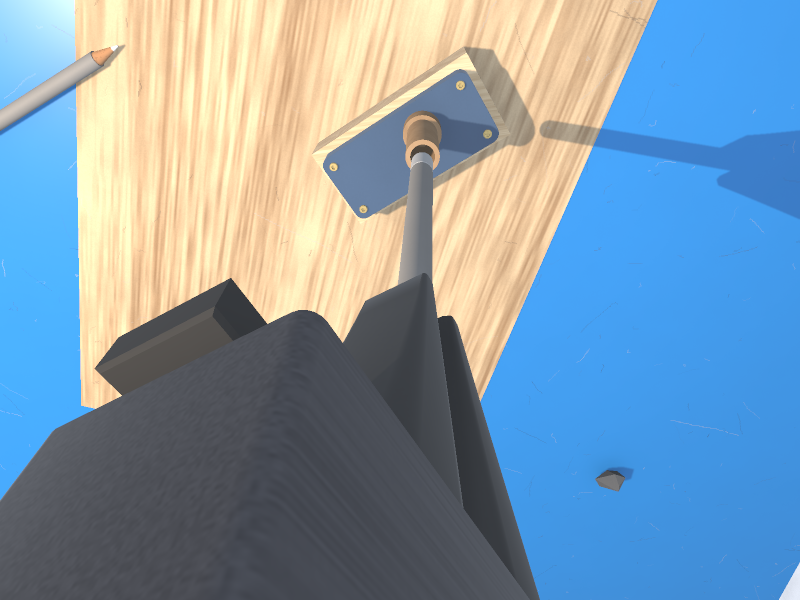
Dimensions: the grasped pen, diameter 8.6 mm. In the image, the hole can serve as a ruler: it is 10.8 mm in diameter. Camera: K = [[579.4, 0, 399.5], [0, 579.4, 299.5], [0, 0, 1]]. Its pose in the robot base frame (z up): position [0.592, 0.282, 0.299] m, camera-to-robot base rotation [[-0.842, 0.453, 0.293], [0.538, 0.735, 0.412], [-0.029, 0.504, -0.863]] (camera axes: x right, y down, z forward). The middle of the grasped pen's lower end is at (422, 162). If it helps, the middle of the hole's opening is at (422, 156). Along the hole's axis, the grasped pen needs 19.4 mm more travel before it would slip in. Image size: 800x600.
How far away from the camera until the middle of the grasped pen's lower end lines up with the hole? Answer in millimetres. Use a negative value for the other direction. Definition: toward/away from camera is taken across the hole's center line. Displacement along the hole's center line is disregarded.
3.6
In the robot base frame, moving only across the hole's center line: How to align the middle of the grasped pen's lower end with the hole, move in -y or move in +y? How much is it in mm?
+y, 3.2 mm
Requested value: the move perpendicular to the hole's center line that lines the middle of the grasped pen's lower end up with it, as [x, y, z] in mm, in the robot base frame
[1.6, 3.2, 0.0]
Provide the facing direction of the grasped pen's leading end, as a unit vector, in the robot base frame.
[-0.02, 0.01, -1.00]
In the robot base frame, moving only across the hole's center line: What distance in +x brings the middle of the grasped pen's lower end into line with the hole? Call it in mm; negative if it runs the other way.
1.6
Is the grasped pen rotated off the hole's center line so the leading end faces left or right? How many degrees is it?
right, 1 degree
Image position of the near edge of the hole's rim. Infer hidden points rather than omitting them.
(422, 144)
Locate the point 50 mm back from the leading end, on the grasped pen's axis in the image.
(419, 207)
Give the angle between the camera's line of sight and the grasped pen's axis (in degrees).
17 degrees
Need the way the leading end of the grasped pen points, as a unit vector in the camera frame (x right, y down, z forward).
[0.05, -0.50, 0.86]
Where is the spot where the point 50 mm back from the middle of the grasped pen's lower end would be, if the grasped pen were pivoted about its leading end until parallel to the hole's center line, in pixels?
(422, 208)
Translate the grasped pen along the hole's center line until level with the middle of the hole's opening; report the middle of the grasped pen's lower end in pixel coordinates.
(421, 148)
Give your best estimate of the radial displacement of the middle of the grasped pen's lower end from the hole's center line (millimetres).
3.6 mm
